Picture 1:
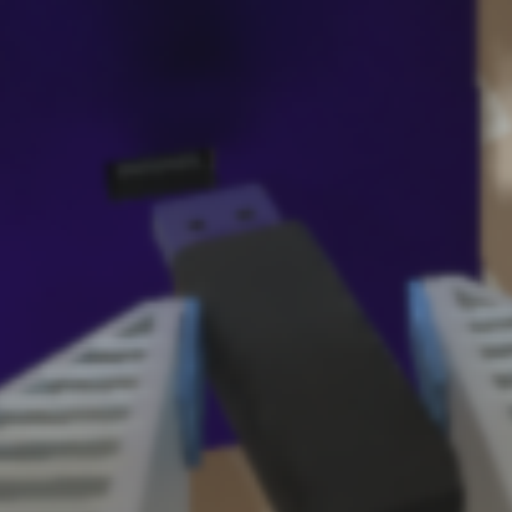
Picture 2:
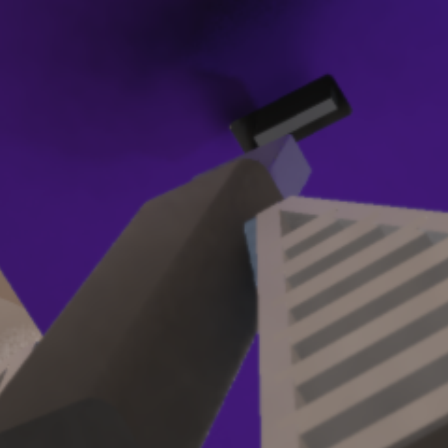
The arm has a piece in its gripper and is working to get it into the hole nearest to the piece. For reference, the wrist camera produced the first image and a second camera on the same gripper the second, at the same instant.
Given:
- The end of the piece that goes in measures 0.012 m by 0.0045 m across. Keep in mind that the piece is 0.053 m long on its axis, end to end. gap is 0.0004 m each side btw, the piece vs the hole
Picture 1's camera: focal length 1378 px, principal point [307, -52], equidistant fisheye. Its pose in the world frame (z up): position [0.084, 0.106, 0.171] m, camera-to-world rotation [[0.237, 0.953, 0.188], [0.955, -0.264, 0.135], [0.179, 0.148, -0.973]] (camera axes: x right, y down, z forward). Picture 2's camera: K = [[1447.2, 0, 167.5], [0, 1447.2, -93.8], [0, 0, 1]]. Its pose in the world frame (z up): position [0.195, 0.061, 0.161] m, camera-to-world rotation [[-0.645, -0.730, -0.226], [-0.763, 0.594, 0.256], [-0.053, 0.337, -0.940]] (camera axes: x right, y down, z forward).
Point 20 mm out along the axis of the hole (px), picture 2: [281, 195]
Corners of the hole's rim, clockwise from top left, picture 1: [102, 162], [213, 147], [217, 188], [108, 202]
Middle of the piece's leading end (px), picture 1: [207, 210]
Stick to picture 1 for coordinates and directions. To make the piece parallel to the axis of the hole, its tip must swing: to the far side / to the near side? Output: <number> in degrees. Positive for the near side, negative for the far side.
-6
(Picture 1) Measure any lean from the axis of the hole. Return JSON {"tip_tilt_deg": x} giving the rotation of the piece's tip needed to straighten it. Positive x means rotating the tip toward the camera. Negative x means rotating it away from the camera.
{"tip_tilt_deg": -6}
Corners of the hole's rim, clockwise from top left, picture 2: [227, 124], [330, 71], [354, 112], [251, 165]
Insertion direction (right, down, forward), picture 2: [0.13, -0.22, 0.97]
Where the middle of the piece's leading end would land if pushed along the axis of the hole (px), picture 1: [196, 169]
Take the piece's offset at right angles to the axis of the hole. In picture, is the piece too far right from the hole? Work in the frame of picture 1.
Yes
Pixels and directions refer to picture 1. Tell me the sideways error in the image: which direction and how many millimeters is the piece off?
Right, 4 mm
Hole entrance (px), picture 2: [290, 118]
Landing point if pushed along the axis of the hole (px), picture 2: [258, 136]
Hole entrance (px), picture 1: [160, 175]
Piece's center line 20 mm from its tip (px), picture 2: [197, 261]
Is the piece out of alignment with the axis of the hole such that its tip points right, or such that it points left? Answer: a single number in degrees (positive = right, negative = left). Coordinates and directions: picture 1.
-8
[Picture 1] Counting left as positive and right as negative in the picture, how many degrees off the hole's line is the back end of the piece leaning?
-8°
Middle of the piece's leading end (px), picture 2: [251, 174]
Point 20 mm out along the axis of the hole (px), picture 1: [179, 260]
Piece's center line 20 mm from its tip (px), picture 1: [265, 314]
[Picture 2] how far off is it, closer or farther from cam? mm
farther, 3 mm
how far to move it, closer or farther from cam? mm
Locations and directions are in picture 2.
closer, 3 mm
